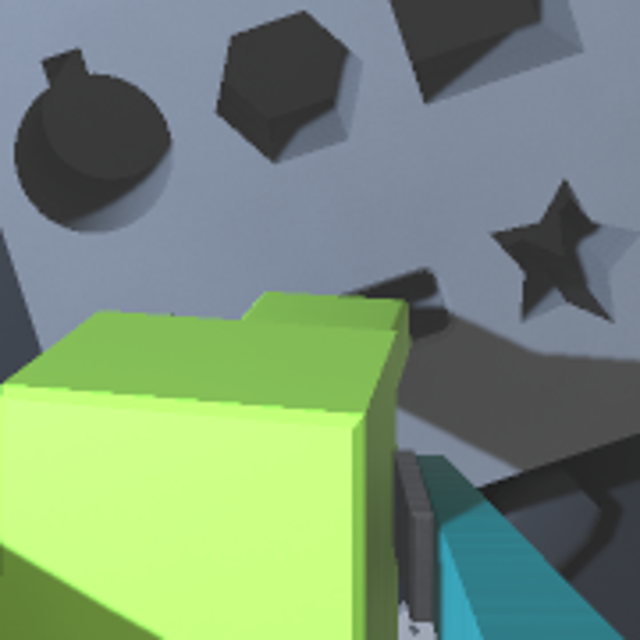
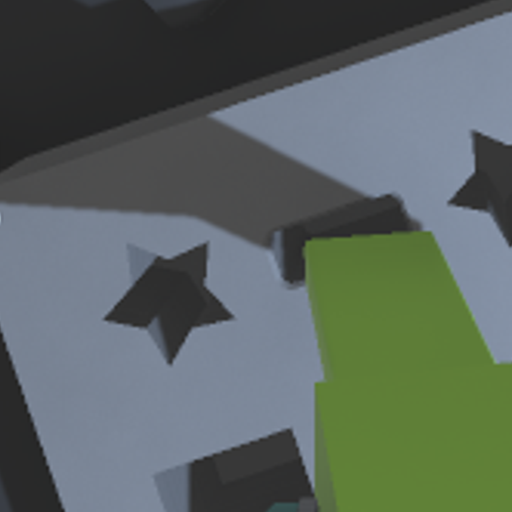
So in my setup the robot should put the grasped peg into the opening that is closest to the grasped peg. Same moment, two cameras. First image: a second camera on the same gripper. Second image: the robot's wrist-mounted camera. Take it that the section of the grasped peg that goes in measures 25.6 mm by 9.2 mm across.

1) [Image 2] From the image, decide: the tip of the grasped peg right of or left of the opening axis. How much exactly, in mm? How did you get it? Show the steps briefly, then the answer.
Tip at [369, 256], opening at [339, 240]
Gap along the axis ≈ 4.4 mm
Pushed straight in, it lands at [371, 249]
Its miss has a component of 33.2 px right
Scale that way ≈ 4.98 px/mm
Offset = 33.2 / 4.98 = 6.7 mm
=> Right, 6.7 mm
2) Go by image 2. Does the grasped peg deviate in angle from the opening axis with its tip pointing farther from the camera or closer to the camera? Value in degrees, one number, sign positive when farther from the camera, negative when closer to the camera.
-3
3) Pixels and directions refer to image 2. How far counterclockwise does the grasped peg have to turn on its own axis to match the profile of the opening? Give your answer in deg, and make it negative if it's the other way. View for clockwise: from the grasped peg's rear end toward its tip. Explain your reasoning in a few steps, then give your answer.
Across its tip, its midline runs from [307, 260] to [429, 251]
Matched to the opening, that would run from [311, 279] to [426, 232]
So it's rolled about 19° clockwise
=> +19
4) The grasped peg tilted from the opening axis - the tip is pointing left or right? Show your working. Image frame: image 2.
Tip at [369, 256]
50 mm back along its center line: [413, 386]
If it were straight, that would be at [344, 352]
The difference has a component of 76.6 px right
At about 6.41 px/mm, that's 76.6 / 6.41 = 12.0 mm
Its rear end leans asin(12.0 / 50) = 14° that way, so its tip points left
=> Left
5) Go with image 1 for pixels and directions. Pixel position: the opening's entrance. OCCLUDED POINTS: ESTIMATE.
[369, 324]
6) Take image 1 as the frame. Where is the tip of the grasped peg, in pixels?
[334, 322]
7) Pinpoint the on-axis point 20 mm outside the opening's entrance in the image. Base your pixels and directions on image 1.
[382, 370]
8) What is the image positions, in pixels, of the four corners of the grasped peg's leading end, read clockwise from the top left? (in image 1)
[265, 294], [405, 303], [405, 351], [265, 341]
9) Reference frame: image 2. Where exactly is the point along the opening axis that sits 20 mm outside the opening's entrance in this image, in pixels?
[328, 271]
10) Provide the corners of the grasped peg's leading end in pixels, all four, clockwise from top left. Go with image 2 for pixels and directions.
[307, 242], [430, 232], [429, 269], [308, 279]
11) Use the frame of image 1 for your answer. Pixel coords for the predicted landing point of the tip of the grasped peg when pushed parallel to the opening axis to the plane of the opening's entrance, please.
[332, 313]
